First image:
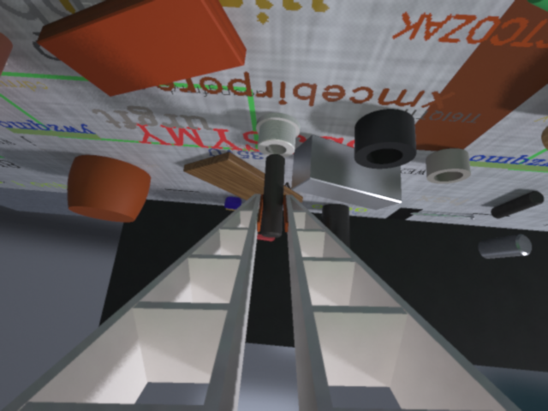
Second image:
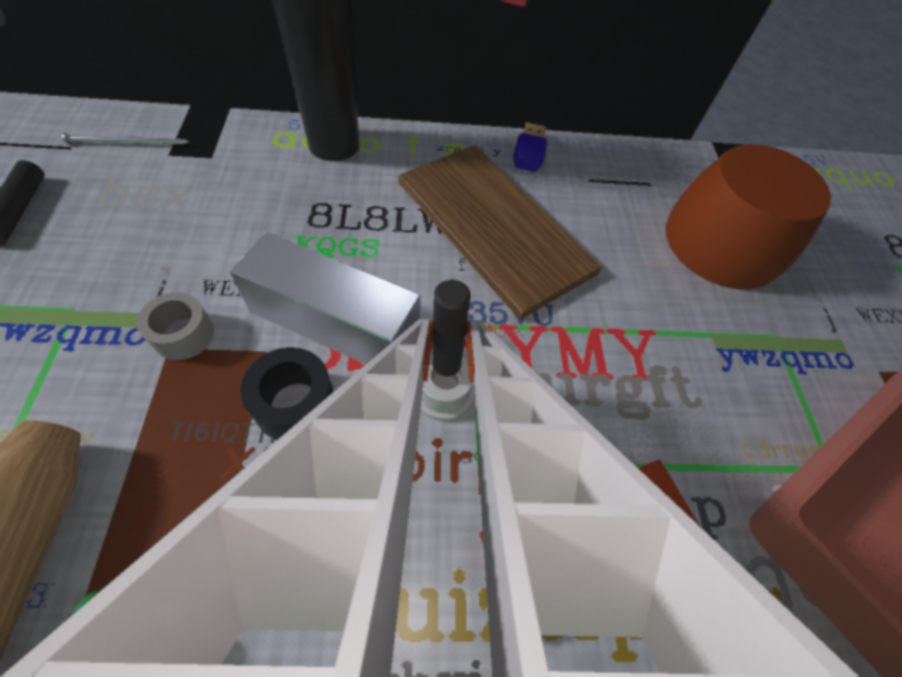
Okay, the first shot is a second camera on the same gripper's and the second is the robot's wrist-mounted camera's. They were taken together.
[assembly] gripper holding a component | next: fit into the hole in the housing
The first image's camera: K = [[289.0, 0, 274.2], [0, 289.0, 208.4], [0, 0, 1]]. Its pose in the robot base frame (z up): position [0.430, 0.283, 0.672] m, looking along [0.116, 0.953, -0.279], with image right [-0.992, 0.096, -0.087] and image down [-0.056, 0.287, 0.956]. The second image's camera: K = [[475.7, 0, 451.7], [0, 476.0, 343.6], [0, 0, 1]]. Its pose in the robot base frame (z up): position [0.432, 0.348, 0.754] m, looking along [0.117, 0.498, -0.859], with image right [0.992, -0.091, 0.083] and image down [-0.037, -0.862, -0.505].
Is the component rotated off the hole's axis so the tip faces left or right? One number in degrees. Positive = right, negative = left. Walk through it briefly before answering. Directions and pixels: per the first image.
Tip at [275, 157]
30 mm back along its center line: [272, 209]
If it were straight, that would be at [270, 209]
The difference has a component of 2.0 px right
At about 1.9 px/mm, that's 2.0 / 1.9 = 1.1 mm
Its tail end leans asin(1.1 / 30) = 2° that way, so its tip points left
So: -2
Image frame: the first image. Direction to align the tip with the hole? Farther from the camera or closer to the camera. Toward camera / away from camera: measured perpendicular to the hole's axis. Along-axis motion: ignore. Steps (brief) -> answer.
The first image: tip at [275, 157], hole at [276, 149]
The second image: tip at [446, 364], hole at [446, 375]
Let g be the gap along the axis, d the offset away from the first image's camera, and s the offset to the right in the first image
s ≈ 0.2 mm
In the first image it looks 4.4 mm out along the axis: 0.88 g + 0.47 d = 4.4
In the second image it looks 4.0 mm out along the axis: 0.45 g + 0.89 d - 0.08 s = 4.0
Solving: g = 3.5 mm, d = 2.7 mm
So: closer
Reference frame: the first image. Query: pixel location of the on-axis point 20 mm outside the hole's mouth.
[272, 183]
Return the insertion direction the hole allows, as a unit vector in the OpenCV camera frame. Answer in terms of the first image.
[0.09, -0.96, 0.28]
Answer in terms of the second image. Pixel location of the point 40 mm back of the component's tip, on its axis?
[451, 300]
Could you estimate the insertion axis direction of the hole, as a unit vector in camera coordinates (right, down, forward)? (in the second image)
[-0.08, 0.50, 0.86]
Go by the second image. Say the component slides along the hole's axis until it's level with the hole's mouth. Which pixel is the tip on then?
[446, 368]
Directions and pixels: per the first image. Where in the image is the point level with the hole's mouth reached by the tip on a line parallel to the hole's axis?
[276, 151]
